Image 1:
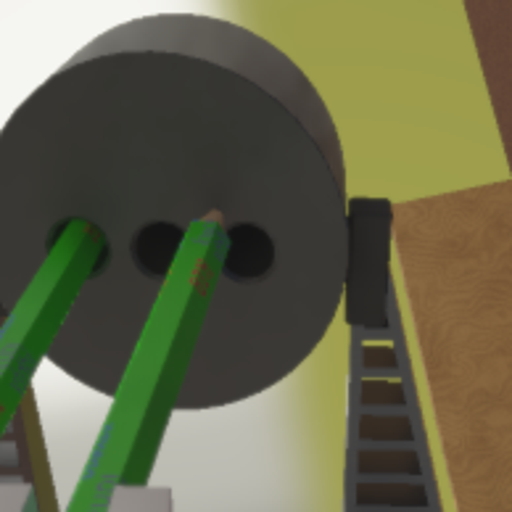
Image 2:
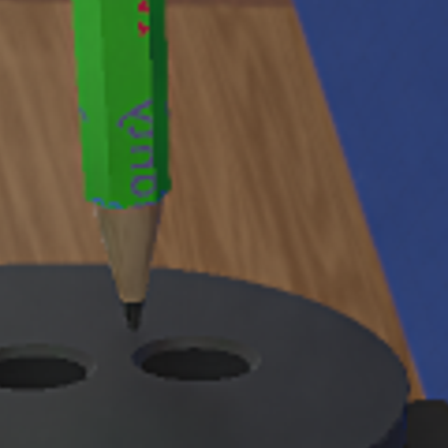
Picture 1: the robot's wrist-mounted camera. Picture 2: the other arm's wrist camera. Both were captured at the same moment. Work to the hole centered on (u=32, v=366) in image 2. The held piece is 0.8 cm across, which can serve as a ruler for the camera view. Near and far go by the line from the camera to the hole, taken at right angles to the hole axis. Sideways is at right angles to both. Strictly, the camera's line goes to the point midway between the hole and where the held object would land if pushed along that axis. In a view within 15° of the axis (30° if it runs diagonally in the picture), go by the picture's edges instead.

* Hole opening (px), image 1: (163, 251)
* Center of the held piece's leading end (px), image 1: (219, 209)
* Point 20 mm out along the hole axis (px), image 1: (146, 294)
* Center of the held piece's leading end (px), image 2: (134, 329)
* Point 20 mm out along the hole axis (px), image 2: (26, 140)
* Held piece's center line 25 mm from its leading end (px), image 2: (121, 60)
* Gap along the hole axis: 0.2 mm
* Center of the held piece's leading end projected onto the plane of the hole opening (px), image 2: (134, 331)
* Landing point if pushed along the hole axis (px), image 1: (219, 208)

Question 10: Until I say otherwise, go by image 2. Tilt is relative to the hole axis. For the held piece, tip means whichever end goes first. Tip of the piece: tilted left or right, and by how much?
Right by 3°

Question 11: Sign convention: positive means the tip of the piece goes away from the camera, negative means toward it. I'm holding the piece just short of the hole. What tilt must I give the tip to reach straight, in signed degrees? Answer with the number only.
-5

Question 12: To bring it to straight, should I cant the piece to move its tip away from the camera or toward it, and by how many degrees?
Tip toward the camera, 5°

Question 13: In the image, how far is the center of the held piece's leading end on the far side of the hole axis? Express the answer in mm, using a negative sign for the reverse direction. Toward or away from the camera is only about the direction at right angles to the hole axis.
9.0

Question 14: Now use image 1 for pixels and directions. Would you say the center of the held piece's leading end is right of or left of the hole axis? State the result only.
Right

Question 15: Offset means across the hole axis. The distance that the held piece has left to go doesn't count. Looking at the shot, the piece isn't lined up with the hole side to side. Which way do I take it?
Left

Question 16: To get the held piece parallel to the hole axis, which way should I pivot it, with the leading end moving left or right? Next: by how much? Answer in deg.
Left, 2°

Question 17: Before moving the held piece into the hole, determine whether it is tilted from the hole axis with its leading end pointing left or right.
Right
